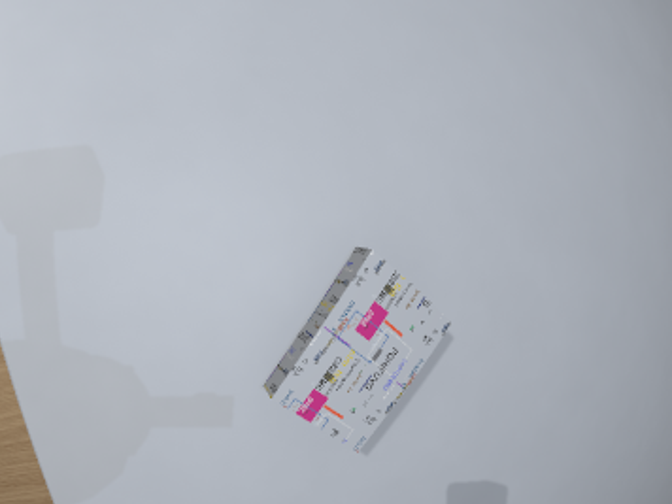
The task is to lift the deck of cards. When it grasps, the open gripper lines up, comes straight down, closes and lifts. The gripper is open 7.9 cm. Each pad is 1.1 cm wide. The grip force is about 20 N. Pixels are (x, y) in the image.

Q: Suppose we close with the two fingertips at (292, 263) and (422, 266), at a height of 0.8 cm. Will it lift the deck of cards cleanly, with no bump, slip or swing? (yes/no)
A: no
